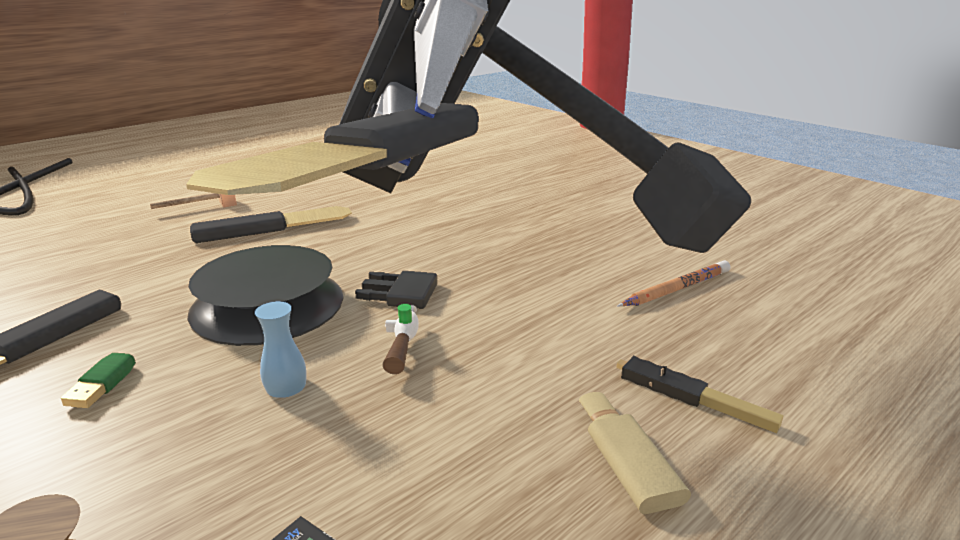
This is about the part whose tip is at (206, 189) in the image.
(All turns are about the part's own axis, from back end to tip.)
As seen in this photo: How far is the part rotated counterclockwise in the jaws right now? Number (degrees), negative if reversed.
+31
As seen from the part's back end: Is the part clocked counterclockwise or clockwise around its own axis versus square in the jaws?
clockwise
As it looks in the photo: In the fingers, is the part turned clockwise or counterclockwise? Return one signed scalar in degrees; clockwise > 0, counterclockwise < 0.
-31
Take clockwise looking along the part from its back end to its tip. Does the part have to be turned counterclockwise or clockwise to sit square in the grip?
counterclockwise
